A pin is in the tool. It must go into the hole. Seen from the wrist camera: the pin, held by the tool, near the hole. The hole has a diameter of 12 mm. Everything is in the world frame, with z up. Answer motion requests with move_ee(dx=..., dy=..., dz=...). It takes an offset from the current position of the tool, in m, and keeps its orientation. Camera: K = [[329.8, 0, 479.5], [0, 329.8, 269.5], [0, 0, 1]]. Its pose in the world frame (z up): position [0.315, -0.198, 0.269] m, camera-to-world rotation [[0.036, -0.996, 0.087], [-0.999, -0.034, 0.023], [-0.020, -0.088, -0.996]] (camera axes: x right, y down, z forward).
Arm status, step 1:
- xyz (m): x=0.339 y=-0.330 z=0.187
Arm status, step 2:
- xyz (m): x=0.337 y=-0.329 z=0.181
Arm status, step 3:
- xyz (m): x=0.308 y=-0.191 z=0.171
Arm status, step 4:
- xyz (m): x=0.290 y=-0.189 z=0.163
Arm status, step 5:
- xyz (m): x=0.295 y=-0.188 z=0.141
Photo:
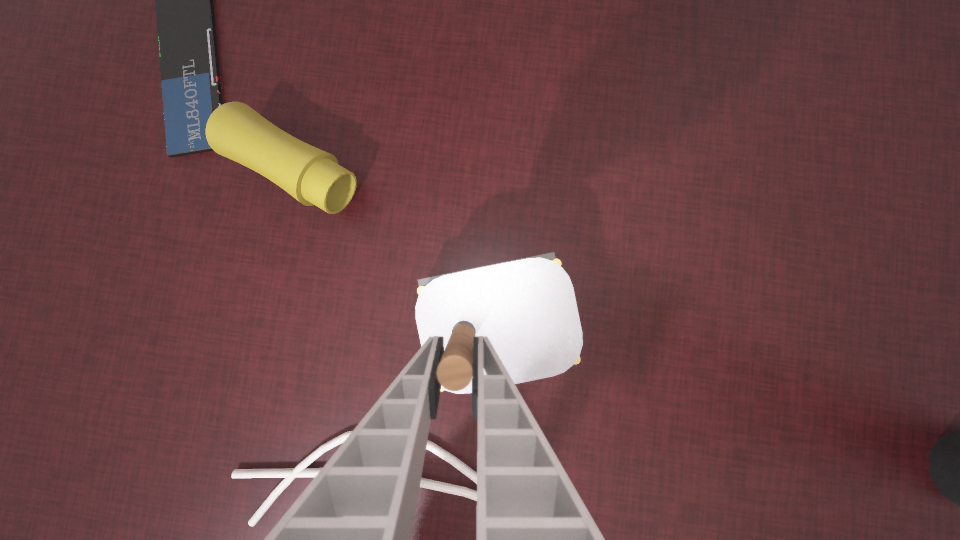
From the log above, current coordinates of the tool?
x=0.295 y=-0.188 z=0.141
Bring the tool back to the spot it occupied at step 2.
move_ee(dx=0.042, dy=-0.141, dz=0.040)
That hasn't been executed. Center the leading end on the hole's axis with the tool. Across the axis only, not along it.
move_ee(dx=0.000, dy=0.000, dz=0.000)
